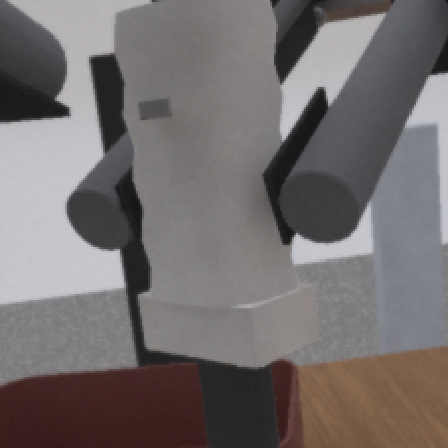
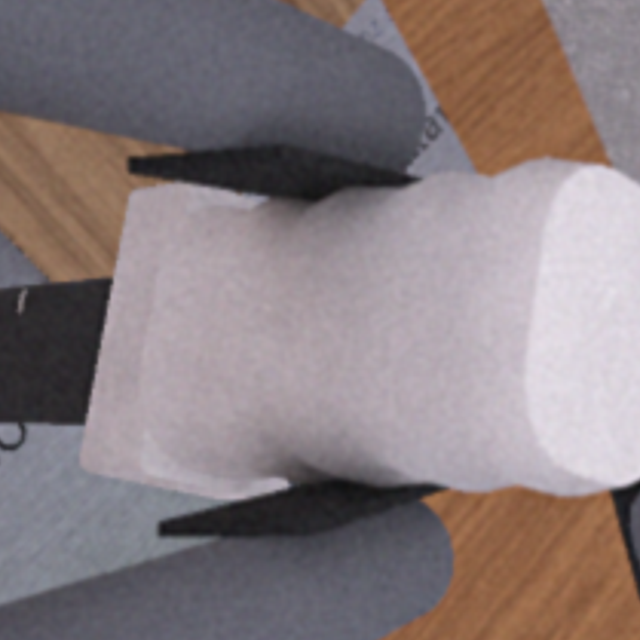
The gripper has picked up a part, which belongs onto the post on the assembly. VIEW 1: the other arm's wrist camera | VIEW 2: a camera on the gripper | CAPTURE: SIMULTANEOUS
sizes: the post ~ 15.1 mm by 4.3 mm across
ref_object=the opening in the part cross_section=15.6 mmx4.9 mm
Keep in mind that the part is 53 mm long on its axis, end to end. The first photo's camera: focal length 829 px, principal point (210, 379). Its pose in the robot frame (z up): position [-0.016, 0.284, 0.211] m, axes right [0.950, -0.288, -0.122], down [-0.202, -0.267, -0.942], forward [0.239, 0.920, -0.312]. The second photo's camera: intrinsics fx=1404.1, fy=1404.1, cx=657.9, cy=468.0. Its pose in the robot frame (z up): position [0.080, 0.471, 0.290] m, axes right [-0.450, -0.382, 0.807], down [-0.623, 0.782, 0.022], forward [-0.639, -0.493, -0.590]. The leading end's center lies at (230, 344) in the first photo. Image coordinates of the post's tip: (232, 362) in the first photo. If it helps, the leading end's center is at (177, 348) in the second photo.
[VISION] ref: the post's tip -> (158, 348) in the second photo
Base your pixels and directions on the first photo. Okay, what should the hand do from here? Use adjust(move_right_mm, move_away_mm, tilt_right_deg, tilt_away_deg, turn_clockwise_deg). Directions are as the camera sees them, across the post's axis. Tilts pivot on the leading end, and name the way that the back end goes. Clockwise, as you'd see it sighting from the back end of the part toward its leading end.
adjust(0.0, 0.0, 0, 0, -4)

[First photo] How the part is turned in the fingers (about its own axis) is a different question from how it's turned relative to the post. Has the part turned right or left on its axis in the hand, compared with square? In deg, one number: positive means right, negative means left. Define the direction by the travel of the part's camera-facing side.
-17

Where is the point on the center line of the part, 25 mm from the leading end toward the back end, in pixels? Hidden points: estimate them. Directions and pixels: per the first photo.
(212, 194)

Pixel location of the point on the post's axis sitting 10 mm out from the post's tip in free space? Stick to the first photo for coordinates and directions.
(225, 304)

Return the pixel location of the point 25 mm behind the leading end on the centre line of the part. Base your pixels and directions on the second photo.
(354, 339)

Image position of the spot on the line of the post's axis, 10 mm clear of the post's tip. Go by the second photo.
(222, 345)

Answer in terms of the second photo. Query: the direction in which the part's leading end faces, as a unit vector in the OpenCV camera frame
[-0.81, -0.02, 0.59]

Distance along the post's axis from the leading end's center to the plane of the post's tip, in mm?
3 mm

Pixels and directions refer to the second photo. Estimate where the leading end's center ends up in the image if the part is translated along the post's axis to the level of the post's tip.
(158, 349)

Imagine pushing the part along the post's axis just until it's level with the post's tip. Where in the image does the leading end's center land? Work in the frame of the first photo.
(232, 362)
